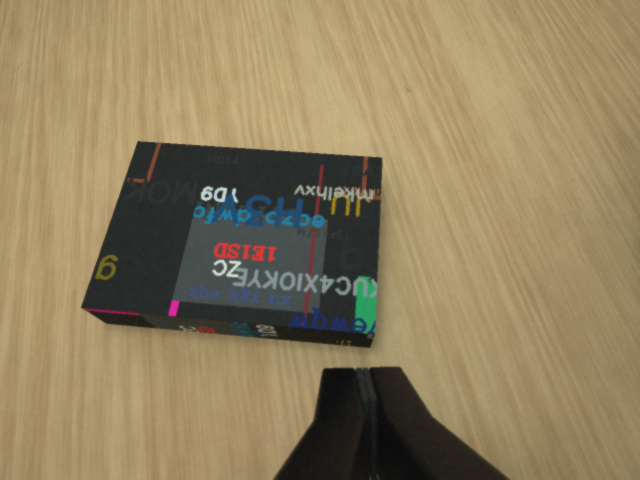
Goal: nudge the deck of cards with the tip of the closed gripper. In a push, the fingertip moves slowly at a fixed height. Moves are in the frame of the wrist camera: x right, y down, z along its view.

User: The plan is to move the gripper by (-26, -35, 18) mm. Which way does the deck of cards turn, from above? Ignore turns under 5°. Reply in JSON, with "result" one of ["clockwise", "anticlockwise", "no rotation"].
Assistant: {"result": "anticlockwise"}
